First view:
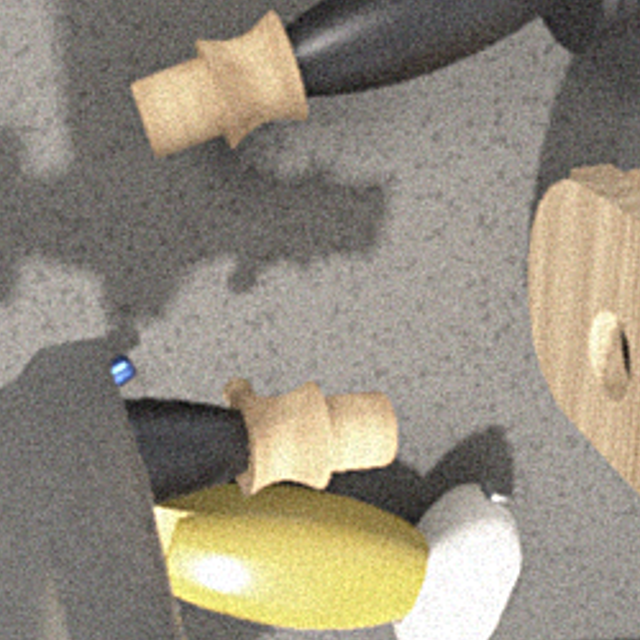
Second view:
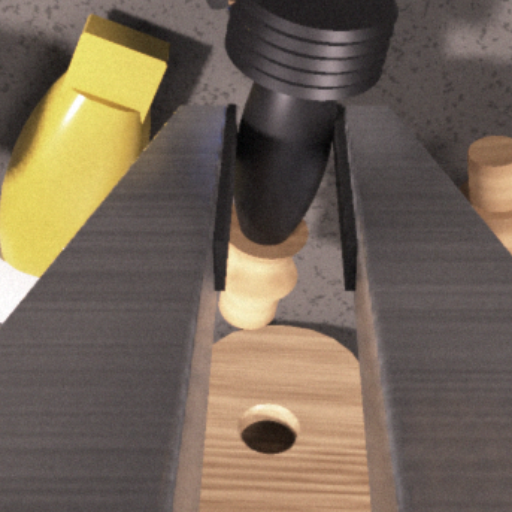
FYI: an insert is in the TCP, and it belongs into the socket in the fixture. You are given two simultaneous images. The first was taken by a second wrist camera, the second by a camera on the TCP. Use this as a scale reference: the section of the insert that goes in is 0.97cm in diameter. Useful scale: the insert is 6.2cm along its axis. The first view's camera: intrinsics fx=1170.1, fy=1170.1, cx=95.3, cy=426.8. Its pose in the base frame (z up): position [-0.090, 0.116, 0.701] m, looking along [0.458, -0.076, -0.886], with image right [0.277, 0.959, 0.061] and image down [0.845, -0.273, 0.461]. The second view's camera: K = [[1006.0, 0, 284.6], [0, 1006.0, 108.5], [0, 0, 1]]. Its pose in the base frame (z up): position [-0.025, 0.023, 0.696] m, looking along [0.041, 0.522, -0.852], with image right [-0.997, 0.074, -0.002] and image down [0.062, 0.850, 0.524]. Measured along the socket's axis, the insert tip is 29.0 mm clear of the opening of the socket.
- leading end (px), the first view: (383, 427)
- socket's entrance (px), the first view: (610, 356)
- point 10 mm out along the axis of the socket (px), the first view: (531, 367)
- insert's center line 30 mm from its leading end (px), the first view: (155, 450)
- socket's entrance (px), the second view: (269, 428)
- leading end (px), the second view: (246, 308)
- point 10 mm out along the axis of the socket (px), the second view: (272, 390)
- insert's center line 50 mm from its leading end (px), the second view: (301, 65)
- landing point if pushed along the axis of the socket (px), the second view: (238, 426)
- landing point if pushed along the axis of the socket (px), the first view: (606, 394)
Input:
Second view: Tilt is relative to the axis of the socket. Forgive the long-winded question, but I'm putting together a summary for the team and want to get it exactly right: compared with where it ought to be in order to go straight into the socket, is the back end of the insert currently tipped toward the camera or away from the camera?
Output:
Toward
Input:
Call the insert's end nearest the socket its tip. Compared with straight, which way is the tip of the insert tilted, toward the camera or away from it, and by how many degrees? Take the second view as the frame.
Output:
Away from the camera, 5°
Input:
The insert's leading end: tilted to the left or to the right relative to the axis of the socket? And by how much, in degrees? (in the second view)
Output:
left, 6°
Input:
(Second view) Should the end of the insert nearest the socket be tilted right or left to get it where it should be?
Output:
right
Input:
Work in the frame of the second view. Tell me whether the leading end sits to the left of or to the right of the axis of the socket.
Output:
left
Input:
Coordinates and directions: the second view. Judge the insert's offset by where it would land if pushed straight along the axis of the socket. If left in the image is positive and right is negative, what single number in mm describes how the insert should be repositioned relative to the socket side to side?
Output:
-5.6 mm
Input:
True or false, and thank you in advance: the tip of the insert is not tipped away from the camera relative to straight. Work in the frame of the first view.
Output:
False
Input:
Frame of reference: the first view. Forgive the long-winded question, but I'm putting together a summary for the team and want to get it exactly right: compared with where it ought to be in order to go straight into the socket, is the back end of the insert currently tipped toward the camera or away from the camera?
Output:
Toward
